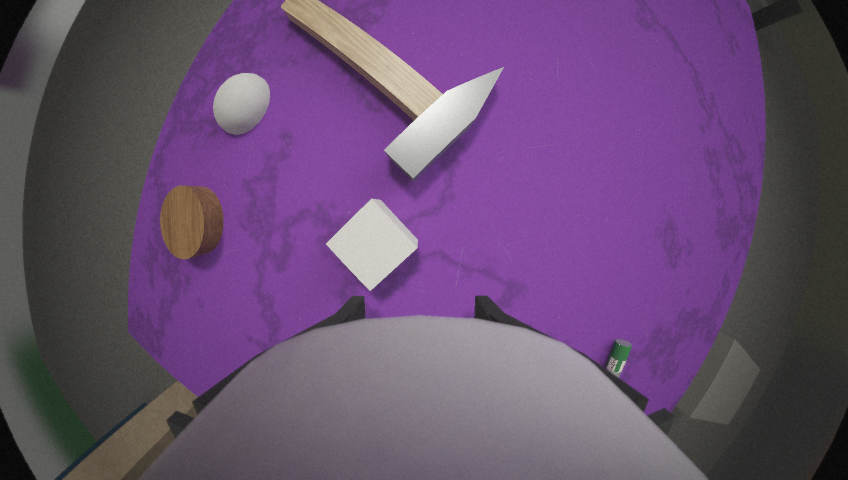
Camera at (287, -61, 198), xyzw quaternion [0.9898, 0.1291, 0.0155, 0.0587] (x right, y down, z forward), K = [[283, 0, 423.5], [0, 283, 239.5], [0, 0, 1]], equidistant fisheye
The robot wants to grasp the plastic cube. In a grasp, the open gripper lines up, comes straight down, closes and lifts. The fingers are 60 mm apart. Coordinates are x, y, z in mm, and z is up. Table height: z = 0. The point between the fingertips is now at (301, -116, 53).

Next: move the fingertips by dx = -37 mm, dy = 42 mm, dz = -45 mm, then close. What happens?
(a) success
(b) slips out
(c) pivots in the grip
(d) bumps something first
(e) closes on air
b

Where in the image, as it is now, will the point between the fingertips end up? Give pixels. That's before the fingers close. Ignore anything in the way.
(382, 215)

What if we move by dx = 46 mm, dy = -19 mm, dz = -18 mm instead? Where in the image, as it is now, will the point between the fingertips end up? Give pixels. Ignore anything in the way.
(481, 341)

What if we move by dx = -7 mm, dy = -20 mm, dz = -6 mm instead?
(399, 333)
